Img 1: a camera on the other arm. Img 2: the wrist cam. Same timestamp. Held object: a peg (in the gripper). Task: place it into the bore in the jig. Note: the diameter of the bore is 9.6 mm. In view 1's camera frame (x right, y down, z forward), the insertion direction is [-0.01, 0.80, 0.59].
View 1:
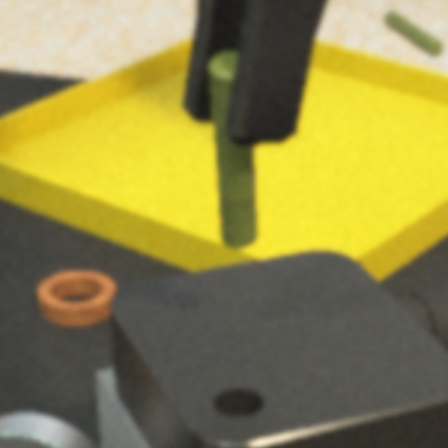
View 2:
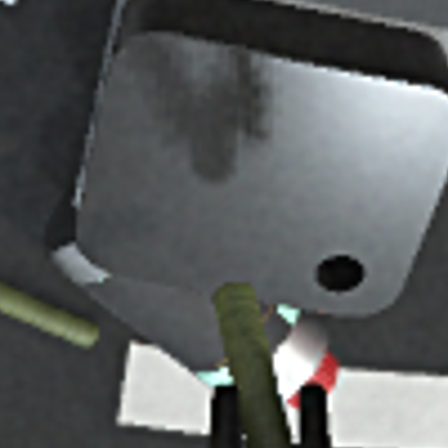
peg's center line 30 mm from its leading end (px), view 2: [268, 438]
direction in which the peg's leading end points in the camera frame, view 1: [0.02, 0.63, 0.78]
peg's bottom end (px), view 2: [233, 292]
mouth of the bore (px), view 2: [339, 274]
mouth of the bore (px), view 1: [238, 402]
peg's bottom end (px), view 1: [239, 238]
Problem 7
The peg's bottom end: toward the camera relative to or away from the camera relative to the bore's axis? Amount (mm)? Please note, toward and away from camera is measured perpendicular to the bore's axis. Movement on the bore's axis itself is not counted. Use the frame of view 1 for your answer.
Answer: away, 24.3 mm
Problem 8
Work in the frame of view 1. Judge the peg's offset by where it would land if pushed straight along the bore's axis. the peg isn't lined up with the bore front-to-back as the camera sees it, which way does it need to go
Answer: forward, toward the camera
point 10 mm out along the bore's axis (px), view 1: [238, 356]
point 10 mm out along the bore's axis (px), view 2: [343, 308]
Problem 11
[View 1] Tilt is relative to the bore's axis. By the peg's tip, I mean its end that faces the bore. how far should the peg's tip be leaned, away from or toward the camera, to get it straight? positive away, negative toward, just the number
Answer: -15°
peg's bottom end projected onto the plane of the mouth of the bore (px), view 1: [239, 335]
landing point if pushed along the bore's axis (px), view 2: [235, 217]
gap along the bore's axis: 21.1 mm
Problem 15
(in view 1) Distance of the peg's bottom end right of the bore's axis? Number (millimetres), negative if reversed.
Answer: 0.2
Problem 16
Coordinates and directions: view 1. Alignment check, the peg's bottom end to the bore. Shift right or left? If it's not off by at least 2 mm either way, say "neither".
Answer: neither
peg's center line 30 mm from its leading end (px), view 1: [233, 107]
